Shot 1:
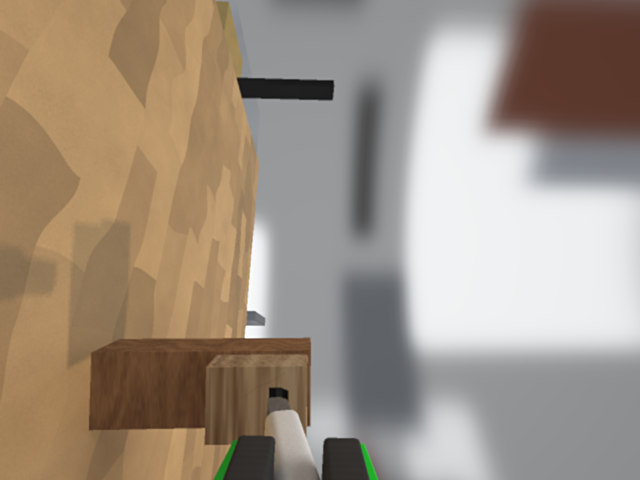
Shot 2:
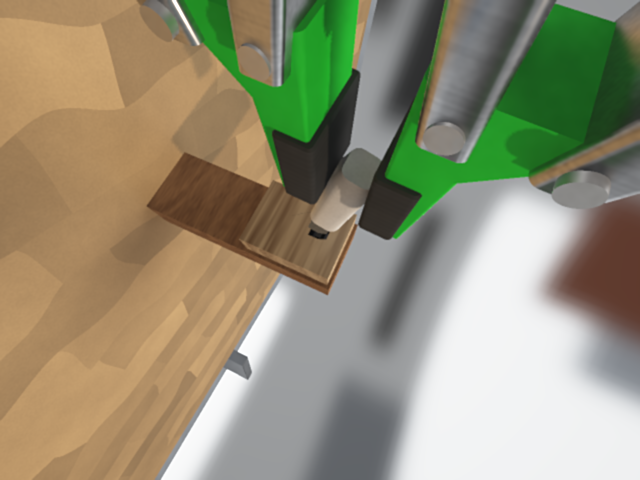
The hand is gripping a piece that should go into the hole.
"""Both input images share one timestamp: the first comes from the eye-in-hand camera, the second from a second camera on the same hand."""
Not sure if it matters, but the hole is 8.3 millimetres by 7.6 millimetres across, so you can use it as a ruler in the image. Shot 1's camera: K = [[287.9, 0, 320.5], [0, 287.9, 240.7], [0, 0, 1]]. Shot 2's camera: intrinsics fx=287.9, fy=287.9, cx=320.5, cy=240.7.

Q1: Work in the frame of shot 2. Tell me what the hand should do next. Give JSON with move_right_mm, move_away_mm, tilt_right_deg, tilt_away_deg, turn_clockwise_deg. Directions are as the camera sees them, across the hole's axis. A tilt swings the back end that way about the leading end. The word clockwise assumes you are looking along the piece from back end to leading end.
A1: {"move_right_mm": -0.1, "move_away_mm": 0.0, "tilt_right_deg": -12, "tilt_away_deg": 6, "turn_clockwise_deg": -3}
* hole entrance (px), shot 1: [278, 398]
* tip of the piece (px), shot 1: [277, 408]
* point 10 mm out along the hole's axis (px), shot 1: [275, 413]
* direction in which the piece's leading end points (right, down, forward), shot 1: [-0.27, 0.03, 0.96]
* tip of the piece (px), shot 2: [321, 223]
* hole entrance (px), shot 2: [320, 229]
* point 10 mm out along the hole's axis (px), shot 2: [320, 220]
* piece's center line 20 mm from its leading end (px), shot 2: [334, 205]
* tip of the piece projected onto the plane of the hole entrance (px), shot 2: [321, 229]
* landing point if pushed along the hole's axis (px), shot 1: [279, 398]
